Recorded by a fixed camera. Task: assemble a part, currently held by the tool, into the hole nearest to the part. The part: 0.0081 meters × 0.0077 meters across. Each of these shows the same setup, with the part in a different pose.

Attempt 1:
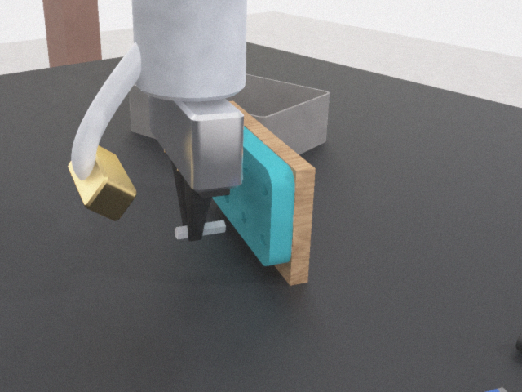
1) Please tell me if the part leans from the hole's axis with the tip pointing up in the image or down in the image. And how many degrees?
0 degrees
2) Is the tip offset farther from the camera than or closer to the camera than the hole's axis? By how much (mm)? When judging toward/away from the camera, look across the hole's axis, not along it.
Farther, 2.0 mm
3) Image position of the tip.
(223, 226)
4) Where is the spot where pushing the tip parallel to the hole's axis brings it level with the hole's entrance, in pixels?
(243, 223)
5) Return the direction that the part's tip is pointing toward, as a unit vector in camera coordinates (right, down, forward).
[0.92, -0.13, 0.38]

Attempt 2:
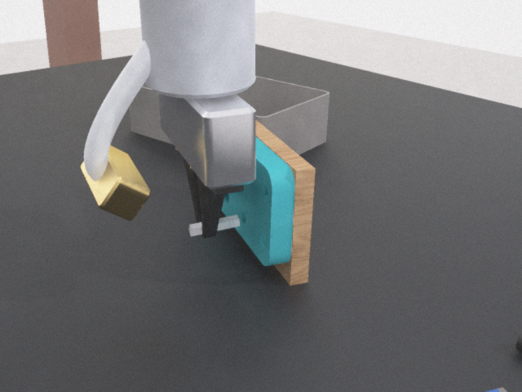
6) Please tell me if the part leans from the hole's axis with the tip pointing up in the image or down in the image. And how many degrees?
Up, 3 degrees
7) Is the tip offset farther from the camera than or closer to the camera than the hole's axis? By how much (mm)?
Closer, 4.0 mm
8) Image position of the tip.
(238, 221)
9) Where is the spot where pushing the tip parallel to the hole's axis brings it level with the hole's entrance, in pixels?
(245, 219)
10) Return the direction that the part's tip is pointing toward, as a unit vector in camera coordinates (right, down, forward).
[0.93, -0.19, 0.32]

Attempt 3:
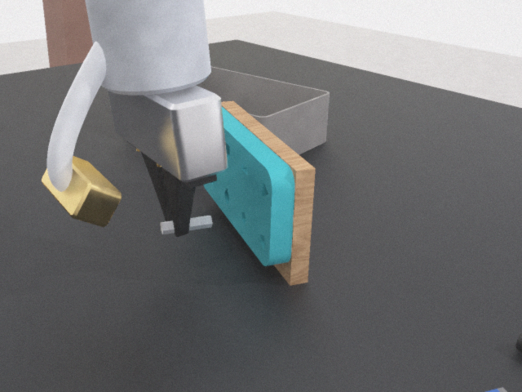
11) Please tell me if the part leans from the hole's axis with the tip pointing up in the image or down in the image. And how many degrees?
0 degrees
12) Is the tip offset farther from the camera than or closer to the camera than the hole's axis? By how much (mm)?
Closer, 1.9 mm
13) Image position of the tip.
(210, 220)
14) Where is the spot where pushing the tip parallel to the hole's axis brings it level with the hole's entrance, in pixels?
(244, 215)
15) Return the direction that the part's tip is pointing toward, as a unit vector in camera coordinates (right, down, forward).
[0.93, -0.13, 0.34]

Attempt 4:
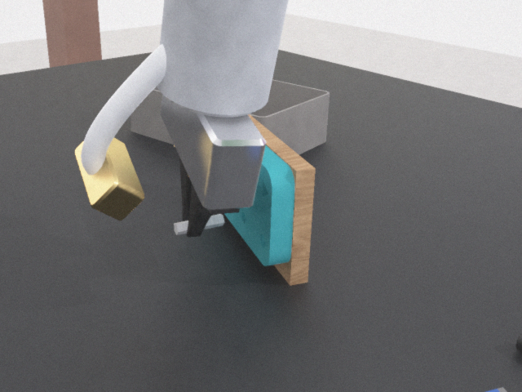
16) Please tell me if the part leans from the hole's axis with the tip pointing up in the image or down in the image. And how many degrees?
Up, 3 degrees
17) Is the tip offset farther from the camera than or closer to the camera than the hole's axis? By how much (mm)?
Farther, 1.3 mm
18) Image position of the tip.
(222, 219)
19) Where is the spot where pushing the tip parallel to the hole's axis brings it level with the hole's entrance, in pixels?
(242, 216)
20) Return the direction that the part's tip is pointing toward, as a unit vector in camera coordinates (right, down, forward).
[0.88, -0.17, 0.43]

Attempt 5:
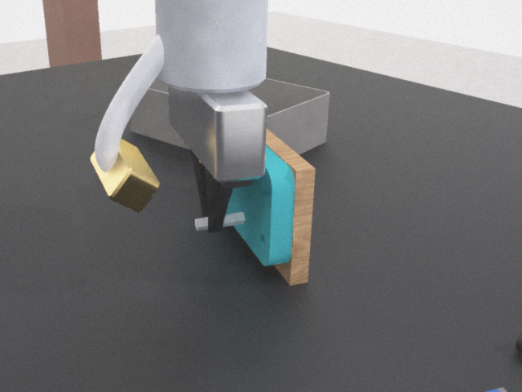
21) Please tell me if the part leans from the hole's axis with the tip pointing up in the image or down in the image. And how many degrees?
0 degrees
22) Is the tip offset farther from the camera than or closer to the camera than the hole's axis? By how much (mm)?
0.0 mm
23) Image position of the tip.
(243, 217)
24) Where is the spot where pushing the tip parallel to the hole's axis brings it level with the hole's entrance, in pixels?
(243, 217)
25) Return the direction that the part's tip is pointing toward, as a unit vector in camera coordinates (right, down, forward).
[0.93, -0.13, 0.34]

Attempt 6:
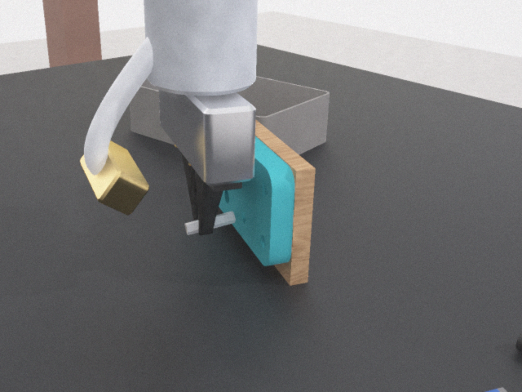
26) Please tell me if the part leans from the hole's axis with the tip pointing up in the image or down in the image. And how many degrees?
Up, 6 degrees
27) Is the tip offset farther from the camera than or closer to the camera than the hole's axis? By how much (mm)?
Closer, 0.8 mm
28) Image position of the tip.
(233, 216)
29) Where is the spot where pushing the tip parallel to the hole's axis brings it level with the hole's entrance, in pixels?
(243, 215)
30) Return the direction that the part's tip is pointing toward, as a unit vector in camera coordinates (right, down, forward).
[0.93, -0.24, 0.27]

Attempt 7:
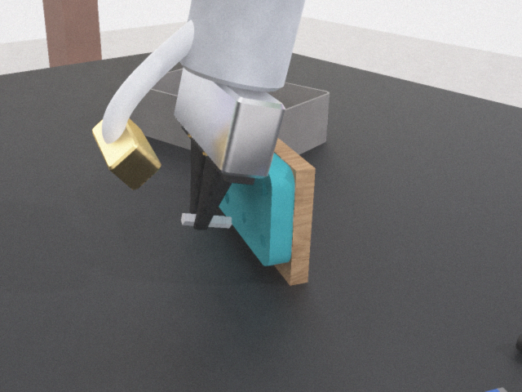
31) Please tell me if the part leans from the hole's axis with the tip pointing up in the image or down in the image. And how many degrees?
Down, 12 degrees
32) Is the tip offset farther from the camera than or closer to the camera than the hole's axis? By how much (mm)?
Farther, 0.5 mm
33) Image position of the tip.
(229, 221)
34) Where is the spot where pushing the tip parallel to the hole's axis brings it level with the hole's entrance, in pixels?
(243, 219)
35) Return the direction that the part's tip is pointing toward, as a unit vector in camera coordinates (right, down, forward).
[0.90, 0.08, 0.42]

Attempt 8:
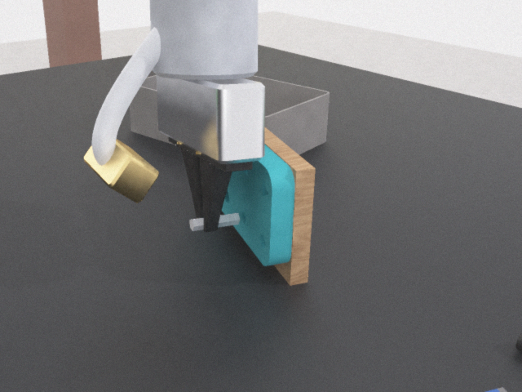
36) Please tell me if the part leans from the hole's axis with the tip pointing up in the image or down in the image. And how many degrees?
0 degrees
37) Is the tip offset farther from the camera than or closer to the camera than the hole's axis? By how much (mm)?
0.0 mm
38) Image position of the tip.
(237, 218)
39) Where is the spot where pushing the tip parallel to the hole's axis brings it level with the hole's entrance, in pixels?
(243, 217)
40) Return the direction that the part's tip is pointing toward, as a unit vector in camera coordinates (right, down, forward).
[0.89, -0.12, 0.44]
